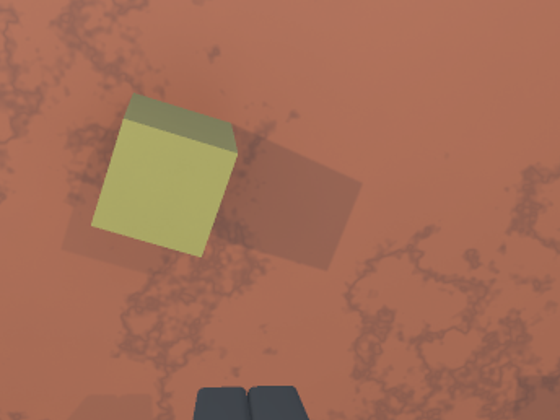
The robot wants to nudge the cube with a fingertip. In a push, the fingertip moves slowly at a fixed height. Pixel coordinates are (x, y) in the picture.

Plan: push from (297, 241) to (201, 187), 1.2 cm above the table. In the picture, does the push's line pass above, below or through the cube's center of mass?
Through it

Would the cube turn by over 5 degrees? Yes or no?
No
